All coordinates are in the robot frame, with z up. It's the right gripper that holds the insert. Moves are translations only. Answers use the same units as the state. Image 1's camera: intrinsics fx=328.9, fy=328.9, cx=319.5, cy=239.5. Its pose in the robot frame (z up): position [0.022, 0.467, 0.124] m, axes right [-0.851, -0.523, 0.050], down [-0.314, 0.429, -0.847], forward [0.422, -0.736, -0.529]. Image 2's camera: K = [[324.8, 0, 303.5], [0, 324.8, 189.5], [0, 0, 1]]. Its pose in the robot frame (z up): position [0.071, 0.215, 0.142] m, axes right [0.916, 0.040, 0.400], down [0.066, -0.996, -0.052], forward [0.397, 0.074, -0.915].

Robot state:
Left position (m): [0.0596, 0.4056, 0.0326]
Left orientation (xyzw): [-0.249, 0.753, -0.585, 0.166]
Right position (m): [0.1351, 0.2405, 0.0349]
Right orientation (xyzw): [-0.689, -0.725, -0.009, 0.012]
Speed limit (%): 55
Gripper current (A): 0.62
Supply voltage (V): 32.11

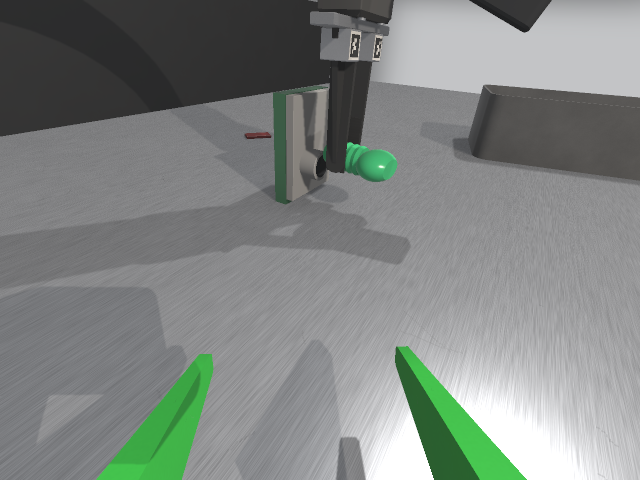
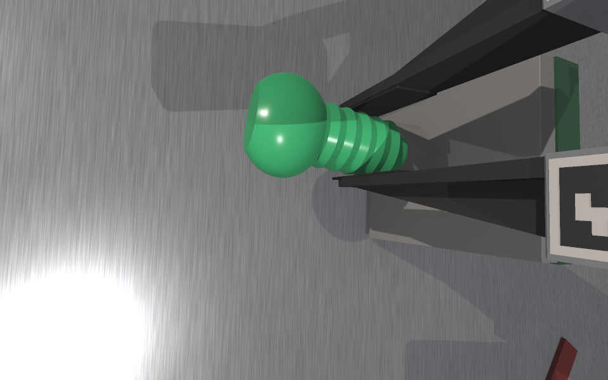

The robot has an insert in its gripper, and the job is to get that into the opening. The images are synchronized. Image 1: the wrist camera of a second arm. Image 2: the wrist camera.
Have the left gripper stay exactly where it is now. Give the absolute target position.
[0.0596, 0.4056, 0.0326]
